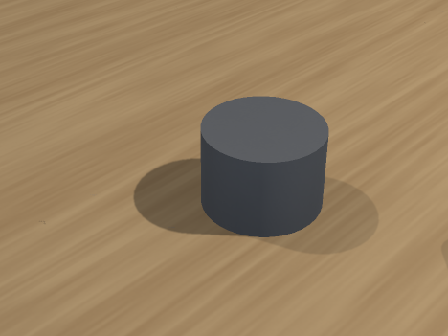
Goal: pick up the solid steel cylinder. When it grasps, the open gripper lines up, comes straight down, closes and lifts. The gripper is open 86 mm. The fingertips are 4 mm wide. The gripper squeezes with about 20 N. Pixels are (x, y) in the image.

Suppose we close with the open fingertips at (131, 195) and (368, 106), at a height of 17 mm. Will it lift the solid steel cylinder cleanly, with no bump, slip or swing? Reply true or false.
true
